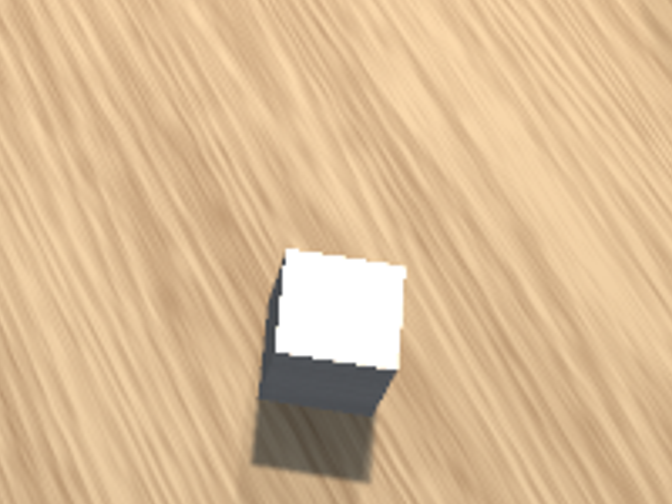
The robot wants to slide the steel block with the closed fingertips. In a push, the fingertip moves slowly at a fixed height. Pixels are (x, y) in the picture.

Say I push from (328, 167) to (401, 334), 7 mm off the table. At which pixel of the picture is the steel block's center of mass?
(330, 334)

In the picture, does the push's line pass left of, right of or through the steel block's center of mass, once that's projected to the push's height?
Right of it

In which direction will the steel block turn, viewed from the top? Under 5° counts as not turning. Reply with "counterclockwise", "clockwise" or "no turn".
clockwise
